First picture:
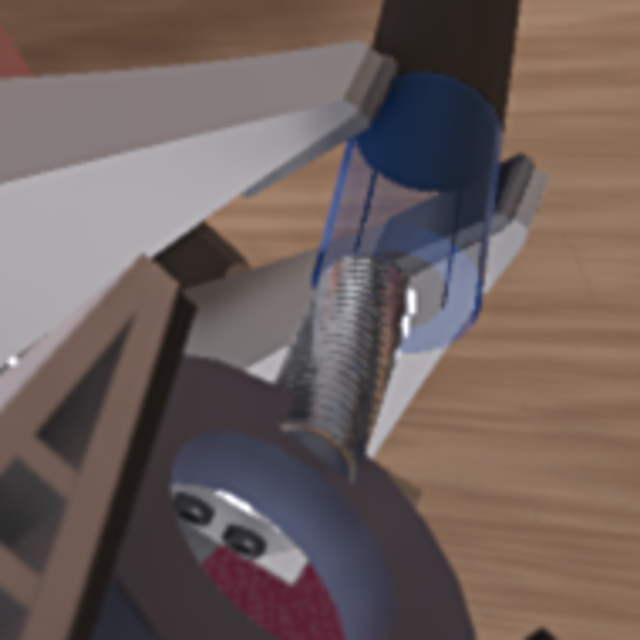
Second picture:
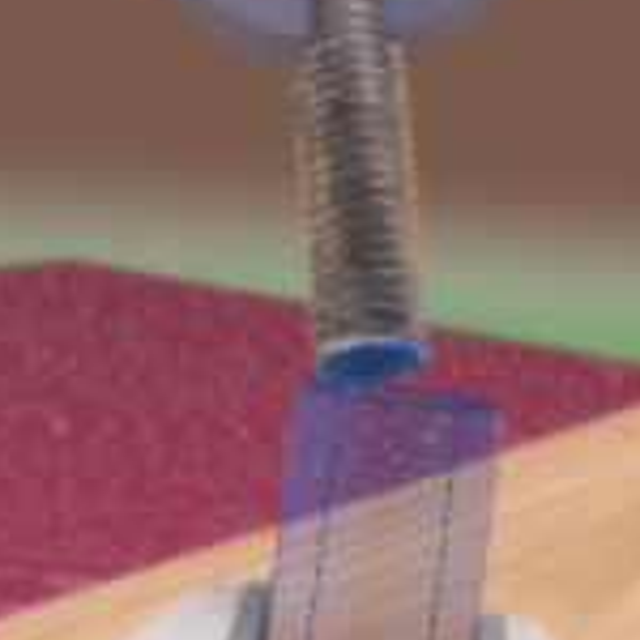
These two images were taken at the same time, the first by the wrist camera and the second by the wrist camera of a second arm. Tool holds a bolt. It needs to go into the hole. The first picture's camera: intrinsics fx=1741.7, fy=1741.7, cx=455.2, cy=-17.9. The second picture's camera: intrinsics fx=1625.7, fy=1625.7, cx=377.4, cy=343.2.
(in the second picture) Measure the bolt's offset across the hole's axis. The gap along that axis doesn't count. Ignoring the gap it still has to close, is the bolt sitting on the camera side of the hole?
Yes

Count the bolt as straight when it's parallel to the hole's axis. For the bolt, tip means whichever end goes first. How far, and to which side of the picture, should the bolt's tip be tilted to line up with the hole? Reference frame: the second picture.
11° to the left

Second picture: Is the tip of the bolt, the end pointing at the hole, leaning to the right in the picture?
Yes

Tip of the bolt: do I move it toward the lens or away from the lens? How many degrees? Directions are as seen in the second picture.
Away from the lens, 14°

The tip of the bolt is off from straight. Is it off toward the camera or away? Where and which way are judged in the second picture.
toward

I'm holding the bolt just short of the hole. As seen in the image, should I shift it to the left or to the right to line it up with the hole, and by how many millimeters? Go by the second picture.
To the right, 2 mm

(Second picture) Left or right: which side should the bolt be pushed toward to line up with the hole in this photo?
right

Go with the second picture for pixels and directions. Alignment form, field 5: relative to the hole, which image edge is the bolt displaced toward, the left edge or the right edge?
Left edge
